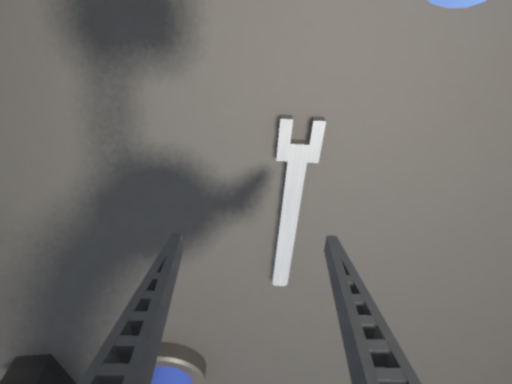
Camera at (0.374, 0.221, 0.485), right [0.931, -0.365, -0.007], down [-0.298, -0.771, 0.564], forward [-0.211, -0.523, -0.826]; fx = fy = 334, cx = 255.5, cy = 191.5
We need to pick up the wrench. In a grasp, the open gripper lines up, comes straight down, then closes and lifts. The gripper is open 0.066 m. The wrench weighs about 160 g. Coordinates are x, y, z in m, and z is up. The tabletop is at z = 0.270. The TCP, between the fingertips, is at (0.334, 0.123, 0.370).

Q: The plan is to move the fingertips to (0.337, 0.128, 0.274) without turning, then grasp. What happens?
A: A finger hits the wrench on the way in.

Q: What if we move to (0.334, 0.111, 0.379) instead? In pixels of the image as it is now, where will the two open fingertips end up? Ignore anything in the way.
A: (191, 272) and (335, 275)

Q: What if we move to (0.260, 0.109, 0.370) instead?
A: (71, 296) and (195, 298)
